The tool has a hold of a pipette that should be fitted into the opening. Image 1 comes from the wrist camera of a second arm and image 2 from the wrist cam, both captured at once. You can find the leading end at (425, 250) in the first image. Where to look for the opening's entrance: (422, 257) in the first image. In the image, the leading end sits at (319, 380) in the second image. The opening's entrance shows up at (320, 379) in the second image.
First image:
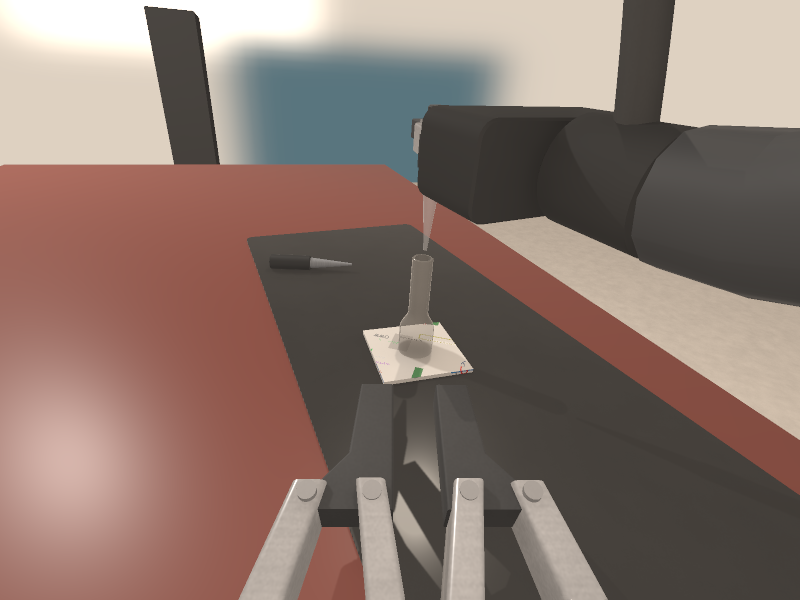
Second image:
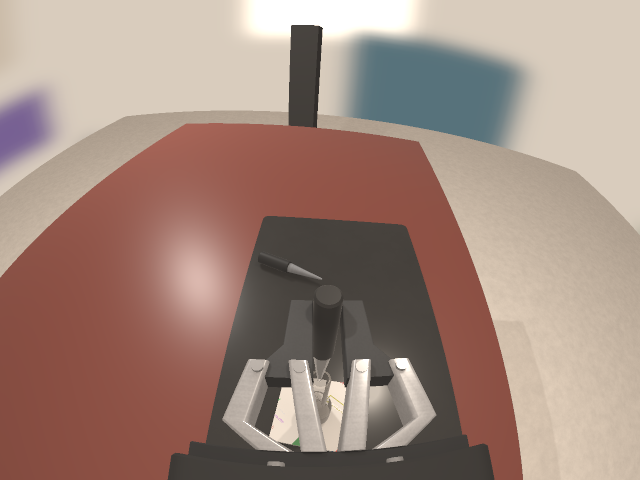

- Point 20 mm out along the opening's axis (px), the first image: (425, 231)
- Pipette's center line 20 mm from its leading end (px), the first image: (427, 222)
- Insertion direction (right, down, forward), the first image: [-0.06, 0.88, 0.47]
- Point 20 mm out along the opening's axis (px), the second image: (322, 366)
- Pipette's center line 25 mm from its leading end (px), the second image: (321, 364)
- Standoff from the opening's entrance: 7.7 mm
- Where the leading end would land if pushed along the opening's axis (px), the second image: (318, 384)
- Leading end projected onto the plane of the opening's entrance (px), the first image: (424, 260)

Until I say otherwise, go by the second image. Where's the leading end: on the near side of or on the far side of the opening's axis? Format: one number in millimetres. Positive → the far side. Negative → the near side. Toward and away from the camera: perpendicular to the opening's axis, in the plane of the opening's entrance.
-4.4

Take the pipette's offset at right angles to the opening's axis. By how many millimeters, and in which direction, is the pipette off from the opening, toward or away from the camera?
4.4 mm toward the camera

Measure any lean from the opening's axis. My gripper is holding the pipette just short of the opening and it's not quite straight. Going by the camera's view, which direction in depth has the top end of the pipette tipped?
Toward the camera

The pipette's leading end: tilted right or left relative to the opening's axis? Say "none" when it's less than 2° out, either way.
none
